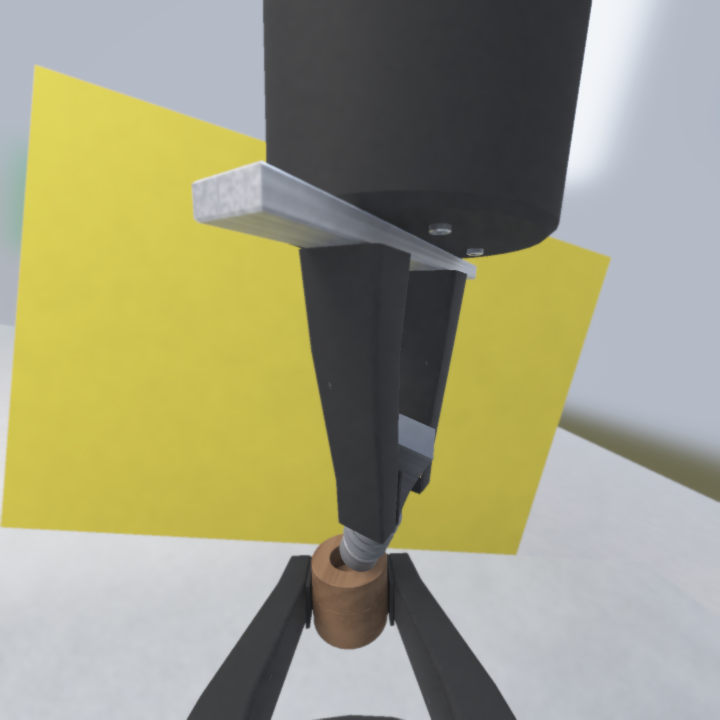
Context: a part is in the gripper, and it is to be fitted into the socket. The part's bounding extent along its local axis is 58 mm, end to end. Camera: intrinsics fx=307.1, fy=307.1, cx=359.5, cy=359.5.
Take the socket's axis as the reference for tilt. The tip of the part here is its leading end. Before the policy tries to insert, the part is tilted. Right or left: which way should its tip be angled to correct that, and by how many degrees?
Right, 19 degrees
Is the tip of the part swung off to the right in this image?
No.
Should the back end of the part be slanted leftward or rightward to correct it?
It should be slanted leftward.
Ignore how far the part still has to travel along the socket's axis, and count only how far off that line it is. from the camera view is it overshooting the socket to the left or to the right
to the right
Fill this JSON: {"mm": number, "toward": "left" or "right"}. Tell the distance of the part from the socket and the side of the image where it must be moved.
{"mm": 3.4, "toward": "left"}
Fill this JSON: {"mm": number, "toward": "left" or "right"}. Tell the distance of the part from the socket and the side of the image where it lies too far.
{"mm": 3.4, "toward": "right"}
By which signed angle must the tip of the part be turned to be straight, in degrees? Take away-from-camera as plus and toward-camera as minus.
-19°
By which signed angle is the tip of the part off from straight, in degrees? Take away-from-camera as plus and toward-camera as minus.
+19°
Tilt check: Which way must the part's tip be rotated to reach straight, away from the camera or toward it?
The tip must be rotated 19° toward the camera.
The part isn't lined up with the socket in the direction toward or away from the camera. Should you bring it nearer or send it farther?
Farther
